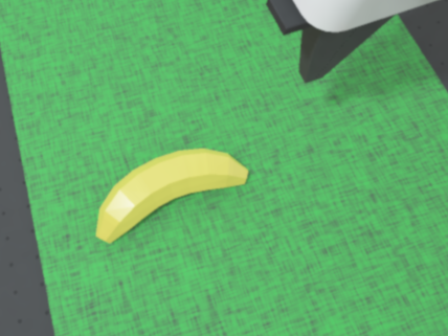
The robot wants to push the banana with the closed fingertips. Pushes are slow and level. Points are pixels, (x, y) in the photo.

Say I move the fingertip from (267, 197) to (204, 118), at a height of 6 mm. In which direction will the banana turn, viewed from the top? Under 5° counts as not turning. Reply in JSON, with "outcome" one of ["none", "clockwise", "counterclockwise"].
{"outcome": "counterclockwise"}
